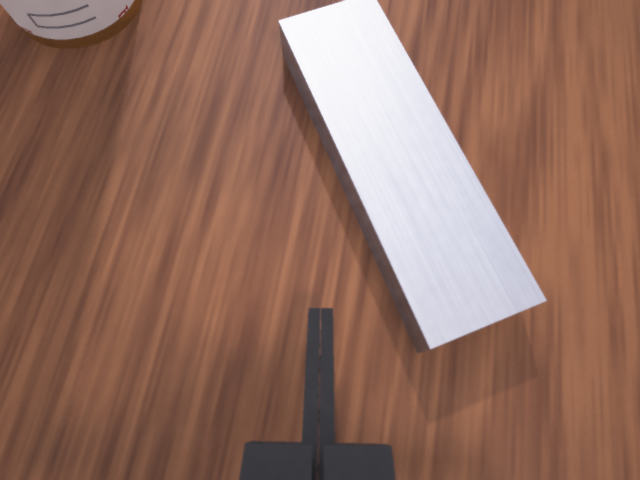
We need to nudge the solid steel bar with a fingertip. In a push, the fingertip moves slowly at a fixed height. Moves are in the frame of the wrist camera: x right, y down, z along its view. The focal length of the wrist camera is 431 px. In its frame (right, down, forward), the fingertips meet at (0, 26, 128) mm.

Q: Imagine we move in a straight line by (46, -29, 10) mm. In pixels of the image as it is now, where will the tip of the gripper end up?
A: (462, 231)

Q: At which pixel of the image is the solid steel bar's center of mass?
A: (392, 157)

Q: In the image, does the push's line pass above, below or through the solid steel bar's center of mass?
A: Below it

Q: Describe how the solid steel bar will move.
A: It slides, and turns counterclockwise by about 25° (seen from above).
